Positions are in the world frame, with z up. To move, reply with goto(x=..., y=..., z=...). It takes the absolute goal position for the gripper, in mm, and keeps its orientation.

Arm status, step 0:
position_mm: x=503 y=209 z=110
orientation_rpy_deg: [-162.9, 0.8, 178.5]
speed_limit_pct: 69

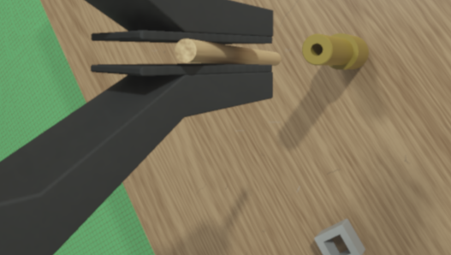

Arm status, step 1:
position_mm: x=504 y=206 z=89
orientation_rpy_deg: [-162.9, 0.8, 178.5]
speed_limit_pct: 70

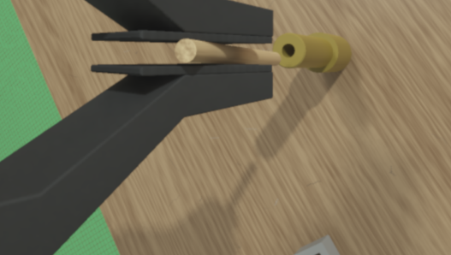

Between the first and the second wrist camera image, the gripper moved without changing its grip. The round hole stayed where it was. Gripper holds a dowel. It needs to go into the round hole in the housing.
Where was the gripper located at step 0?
x=503 y=209 z=110
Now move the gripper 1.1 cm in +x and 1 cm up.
goto(x=515, y=206, z=99)
